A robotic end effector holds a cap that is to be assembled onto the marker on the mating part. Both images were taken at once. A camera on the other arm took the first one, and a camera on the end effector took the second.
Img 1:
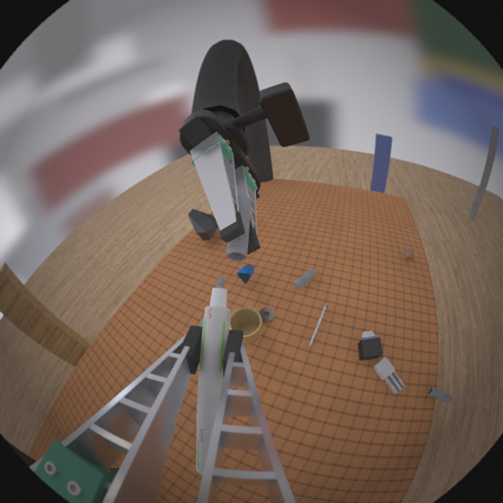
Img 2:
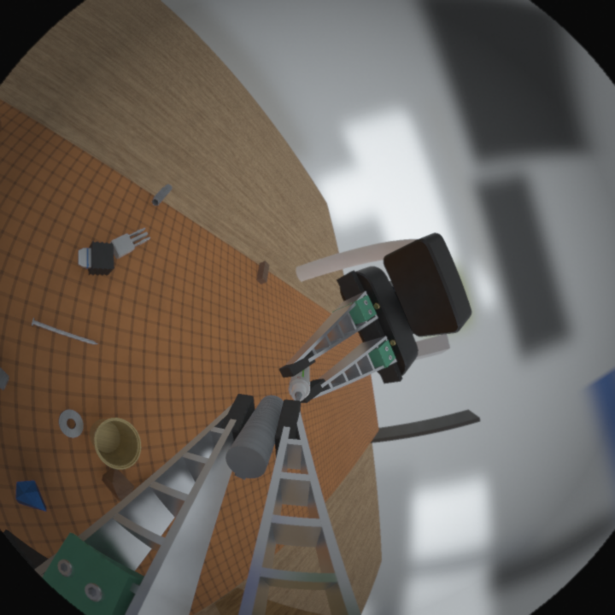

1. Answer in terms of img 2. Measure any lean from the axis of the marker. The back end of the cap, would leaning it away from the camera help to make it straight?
No

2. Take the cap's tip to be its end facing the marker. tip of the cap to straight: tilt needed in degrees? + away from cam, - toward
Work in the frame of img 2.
+2°

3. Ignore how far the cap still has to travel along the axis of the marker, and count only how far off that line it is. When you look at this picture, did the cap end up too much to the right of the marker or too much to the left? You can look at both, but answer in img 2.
left

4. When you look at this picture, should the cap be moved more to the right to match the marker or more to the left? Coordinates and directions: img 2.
right

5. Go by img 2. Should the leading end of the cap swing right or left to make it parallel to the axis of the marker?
Left

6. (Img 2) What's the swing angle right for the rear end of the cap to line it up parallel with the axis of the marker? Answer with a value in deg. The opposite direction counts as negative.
2
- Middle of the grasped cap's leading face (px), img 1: (236,256)
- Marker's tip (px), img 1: (221,277)
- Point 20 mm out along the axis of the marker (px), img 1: (225,240)
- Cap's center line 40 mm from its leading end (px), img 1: (242,202)
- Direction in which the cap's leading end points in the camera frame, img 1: [-0.06, 0.88, -0.47]
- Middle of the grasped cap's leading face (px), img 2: (272,407)
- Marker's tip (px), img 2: (297,398)
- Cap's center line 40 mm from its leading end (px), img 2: (246,462)
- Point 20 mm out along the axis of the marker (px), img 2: (295,415)
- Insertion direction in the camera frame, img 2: [0.00, 0.04, 1.00]
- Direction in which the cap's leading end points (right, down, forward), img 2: [0.05, 0.01, 1.00]
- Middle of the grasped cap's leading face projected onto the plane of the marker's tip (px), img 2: (277,396)
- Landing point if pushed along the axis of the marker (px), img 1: (234,283)

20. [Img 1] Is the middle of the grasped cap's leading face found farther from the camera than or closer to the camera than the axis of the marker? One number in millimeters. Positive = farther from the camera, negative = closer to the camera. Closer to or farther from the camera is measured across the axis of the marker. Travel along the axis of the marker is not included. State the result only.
8

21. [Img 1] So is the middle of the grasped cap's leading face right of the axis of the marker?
Yes

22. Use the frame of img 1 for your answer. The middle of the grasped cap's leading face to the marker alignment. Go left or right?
Left
